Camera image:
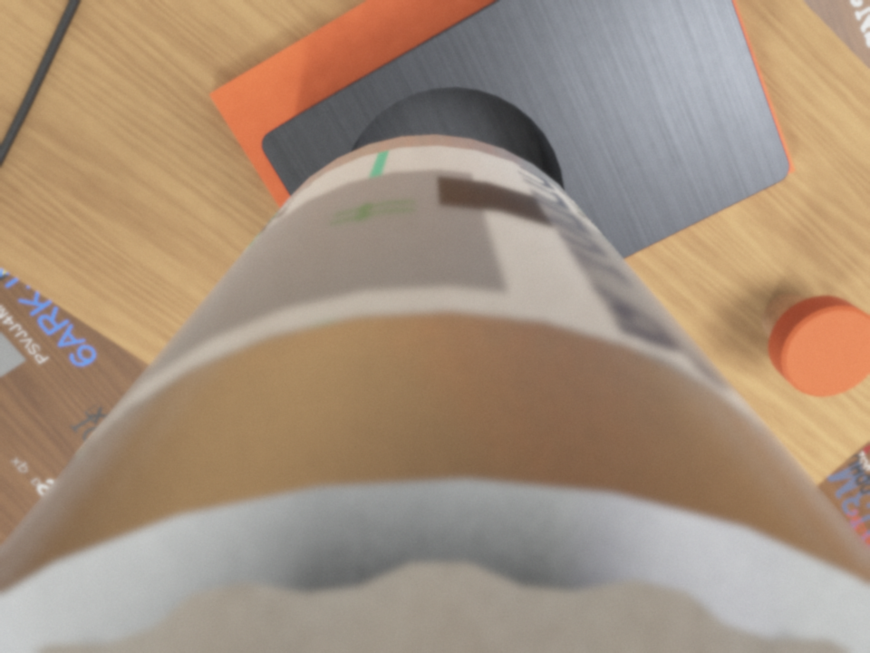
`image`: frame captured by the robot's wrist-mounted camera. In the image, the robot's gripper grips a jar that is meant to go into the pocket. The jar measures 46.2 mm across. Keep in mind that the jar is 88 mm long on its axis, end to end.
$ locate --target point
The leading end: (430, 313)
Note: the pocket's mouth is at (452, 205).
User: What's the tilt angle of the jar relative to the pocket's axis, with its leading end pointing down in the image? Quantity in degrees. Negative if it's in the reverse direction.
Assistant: 0
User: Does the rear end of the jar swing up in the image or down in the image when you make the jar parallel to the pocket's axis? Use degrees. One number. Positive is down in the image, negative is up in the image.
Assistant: 0
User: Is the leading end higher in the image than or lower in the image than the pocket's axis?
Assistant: Higher
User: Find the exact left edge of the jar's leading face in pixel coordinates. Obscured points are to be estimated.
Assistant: (268, 314)
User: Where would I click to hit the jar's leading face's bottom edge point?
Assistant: (430, 453)
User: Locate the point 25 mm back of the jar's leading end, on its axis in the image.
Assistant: (431, 403)
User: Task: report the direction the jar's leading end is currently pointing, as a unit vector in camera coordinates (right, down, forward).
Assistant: [-0.01, -0.37, 0.93]
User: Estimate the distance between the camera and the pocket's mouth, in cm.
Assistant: 17.9 cm
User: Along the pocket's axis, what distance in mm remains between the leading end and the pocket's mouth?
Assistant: Unclear when looking along the axis: about 75 to 94 mm. A look from the side would settle it.
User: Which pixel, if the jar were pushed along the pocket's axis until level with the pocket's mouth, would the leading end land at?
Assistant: (428, 187)
